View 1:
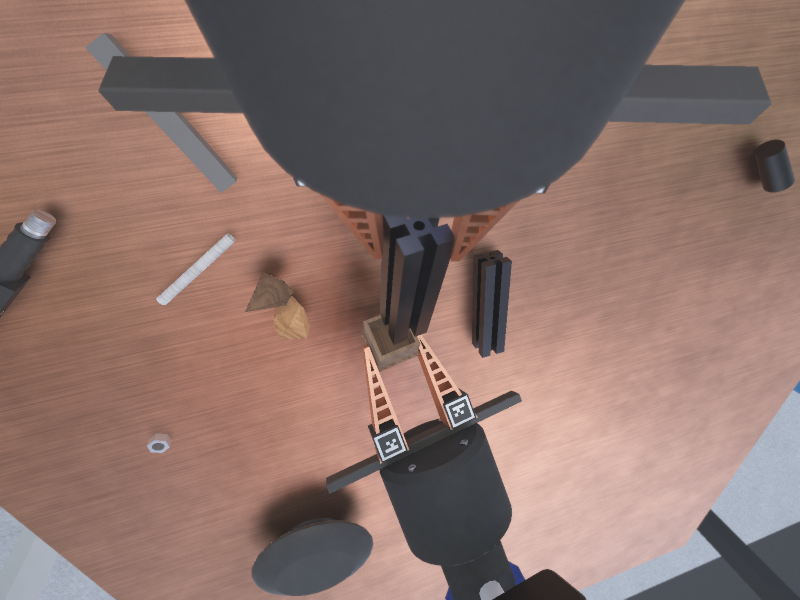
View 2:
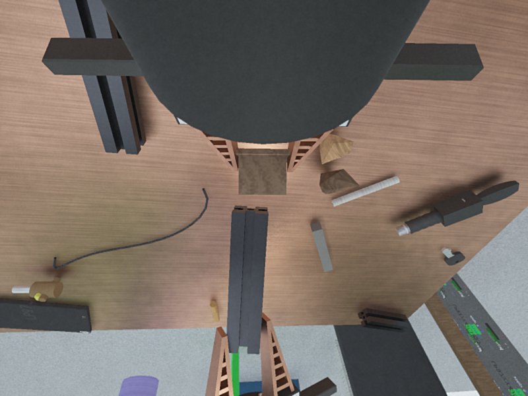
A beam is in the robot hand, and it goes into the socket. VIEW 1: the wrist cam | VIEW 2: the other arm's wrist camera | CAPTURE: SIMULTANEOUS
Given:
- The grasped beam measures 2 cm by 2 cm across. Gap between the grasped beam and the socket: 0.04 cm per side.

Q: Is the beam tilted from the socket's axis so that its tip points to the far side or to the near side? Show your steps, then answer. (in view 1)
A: If it were straight, the beam would be seen about 18° from end-on
It's seen about 24° from end-on
Its rear end leans 24 - 18 = 6° to the far side, so its tip points to the near side
Answer: Near side
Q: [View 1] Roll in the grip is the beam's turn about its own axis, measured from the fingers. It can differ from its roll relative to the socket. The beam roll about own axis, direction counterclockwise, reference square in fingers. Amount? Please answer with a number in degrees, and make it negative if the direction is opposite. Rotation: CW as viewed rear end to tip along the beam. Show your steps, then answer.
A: Across its tip, its midline runs from [386, 329] to [419, 317]
Square in the fingers, that would run from [385, 321] to [420, 324]
So it's rolled about 26° counterclockwise
Answer: 26
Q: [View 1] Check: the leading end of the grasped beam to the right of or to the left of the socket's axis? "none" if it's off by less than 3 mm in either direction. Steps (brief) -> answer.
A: Tip at [403, 323], socket at [391, 332]
Gap along the axis ≈ 9.1 mm
Pushed straight in, it lands at [402, 328]
Its miss has a component of 9.7 px right
Scale that way ≈ 1.73 px/mm
Offset = 9.7 / 1.73 = 5.6 mm
Answer: Right
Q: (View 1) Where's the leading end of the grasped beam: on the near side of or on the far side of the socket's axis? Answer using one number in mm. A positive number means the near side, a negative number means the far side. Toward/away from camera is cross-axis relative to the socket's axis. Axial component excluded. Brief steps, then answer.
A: View 1: tip at [403, 323], socket at [391, 332]
View 2: tip at [250, 209], socket at [262, 193]
Let g be the gap along the axis, d the offset away from view 1's camera, and s the offset to the right in view 1
s ≈ 5.6 mm
In view 1 it looks 5.9 mm out along the axis: 0.29 g + 0.96 d - 0.04 s = 5.9
In view 2 it looks 9.1 mm out along the axis: 1.0 g - 0.04 d + 0.02 s = 9.1
Solving: g = 9.1 mm, d = 3.6 mm
Answer: -3.6
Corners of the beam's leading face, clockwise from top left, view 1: [379, 314], [412, 302], [426, 332], [393, 345]
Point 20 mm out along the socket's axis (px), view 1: [392, 321]
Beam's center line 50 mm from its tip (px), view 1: [410, 276]
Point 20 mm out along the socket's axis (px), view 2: [262, 228]
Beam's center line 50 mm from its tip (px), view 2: [246, 289]
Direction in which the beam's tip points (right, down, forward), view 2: [0.06, -0.99, -0.15]
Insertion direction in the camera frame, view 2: [0.01, -1.00, -0.06]
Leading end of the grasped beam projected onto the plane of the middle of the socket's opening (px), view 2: [250, 193]
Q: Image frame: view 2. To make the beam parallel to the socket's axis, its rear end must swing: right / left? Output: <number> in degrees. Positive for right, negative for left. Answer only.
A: 3
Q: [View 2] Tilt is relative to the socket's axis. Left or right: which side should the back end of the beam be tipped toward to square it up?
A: Right
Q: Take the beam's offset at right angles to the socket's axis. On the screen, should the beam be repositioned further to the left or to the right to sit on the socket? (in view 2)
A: It should be repositioned further to the right.
